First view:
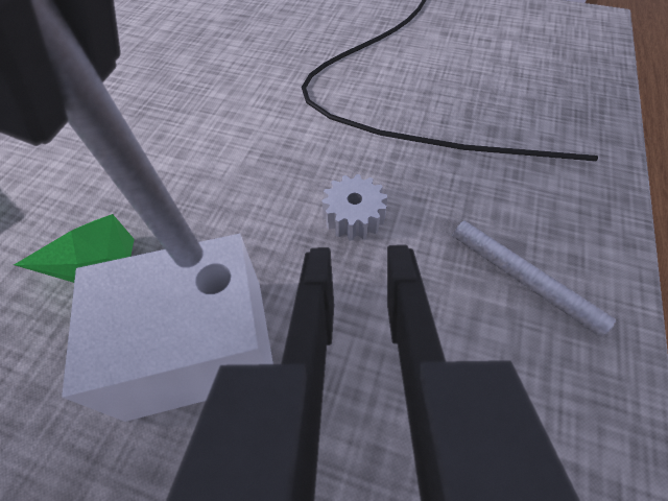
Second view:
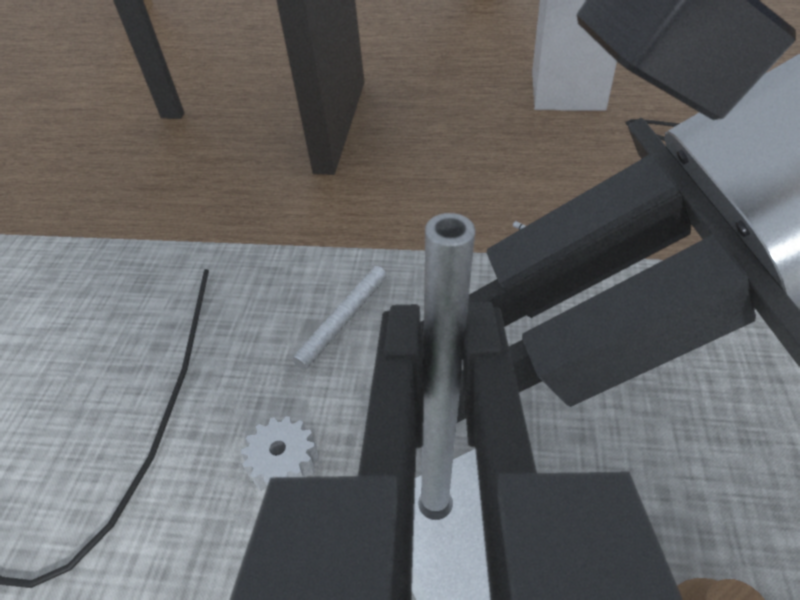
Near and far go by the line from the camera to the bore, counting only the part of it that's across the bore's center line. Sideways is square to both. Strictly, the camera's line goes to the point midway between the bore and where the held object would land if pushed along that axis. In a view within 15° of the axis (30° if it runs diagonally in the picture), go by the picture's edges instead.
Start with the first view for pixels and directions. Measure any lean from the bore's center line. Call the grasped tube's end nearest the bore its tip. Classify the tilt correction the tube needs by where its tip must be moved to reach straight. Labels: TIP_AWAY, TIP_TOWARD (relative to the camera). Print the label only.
TIP_TOWARD
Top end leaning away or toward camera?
toward
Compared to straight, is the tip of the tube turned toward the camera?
No
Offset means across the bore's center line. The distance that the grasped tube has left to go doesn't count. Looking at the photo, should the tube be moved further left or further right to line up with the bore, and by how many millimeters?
Further right, 2.7 mm
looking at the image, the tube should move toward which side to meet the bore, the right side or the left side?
the right side
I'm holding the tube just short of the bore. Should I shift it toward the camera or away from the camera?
I should shift it toward the camera.
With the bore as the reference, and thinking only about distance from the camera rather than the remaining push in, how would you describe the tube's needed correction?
Closer to the camera
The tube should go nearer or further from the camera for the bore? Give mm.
Nearer, 2.9 mm.
